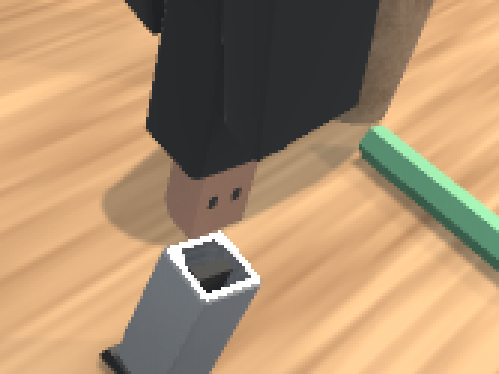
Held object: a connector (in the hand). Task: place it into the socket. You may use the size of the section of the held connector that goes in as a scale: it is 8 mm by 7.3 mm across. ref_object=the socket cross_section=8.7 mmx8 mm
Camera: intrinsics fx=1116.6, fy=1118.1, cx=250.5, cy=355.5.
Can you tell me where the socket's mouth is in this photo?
(213, 265)
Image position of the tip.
(199, 213)
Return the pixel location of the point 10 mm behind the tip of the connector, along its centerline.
(213, 152)
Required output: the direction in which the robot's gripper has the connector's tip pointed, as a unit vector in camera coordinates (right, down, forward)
[-0.20, 0.62, 0.76]
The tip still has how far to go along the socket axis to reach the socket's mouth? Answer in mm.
13.2 mm
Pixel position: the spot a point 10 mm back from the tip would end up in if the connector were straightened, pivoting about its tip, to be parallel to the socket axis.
(227, 155)
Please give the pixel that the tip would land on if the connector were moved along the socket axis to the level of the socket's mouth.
(166, 281)
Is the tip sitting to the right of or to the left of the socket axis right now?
left
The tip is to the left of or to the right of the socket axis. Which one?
left
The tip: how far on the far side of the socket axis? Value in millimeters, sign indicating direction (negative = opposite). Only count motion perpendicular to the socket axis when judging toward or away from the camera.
-7.0
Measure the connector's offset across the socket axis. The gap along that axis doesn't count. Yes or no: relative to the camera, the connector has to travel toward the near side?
No
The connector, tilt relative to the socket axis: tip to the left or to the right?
right
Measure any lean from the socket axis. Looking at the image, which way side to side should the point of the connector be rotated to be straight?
Left
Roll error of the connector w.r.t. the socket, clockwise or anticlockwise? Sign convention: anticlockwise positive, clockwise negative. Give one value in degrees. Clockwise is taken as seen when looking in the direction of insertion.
-1
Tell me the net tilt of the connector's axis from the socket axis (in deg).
10°
